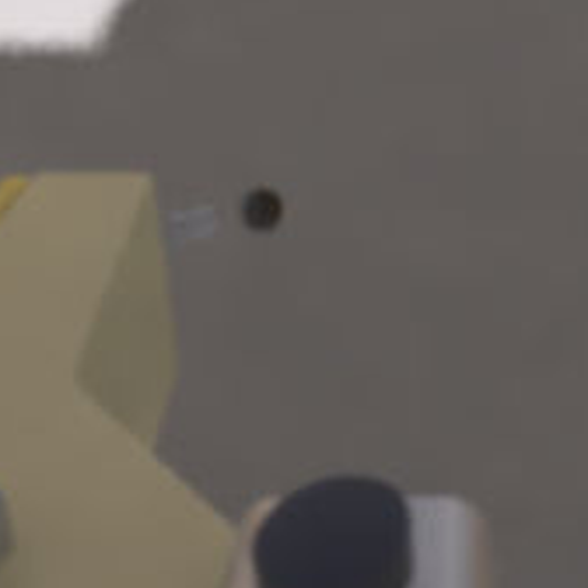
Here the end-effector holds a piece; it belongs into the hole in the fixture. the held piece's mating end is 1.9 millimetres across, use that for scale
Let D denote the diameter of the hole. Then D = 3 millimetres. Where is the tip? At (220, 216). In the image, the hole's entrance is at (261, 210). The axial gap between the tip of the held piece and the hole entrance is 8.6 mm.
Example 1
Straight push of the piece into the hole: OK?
Yes. It's lined up and straight, so guide it straight in.
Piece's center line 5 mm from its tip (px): (193, 224)
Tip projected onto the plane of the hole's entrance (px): (261, 203)
